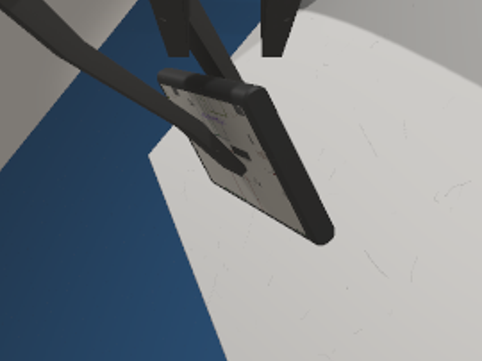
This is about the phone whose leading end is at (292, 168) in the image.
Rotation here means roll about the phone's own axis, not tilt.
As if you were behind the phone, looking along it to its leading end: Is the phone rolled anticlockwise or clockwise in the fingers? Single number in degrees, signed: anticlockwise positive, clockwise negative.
15.9
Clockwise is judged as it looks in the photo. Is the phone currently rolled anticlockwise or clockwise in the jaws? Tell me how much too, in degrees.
Clockwise, 15.9 degrees
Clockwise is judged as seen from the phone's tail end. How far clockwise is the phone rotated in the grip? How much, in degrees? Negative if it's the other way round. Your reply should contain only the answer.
-15.9
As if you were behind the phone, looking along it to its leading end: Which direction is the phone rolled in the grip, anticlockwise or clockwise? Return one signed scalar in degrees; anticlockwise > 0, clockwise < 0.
15.9
